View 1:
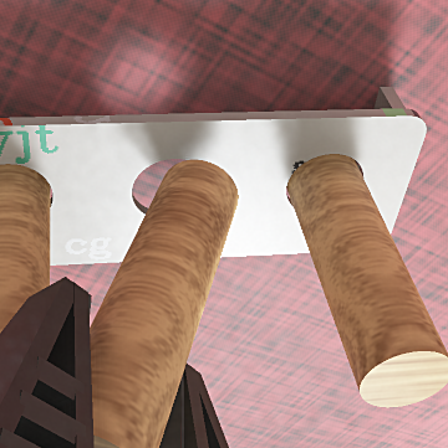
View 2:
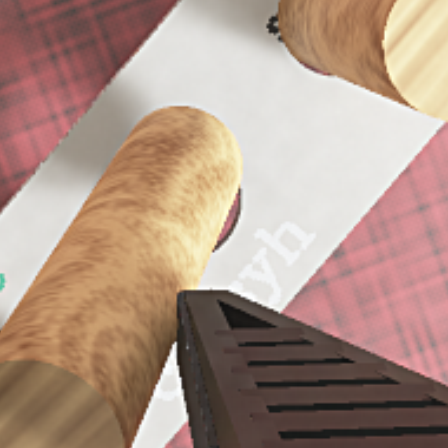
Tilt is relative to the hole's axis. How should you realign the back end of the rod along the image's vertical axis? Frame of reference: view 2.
Tilt it up

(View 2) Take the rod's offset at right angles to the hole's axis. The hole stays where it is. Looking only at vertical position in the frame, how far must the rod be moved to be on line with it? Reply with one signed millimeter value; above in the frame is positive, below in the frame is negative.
-6.5 mm

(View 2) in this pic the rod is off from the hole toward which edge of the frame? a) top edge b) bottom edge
a

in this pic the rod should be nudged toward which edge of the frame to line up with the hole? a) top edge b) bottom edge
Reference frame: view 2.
b

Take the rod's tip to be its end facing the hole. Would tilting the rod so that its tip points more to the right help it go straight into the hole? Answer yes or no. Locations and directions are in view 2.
no
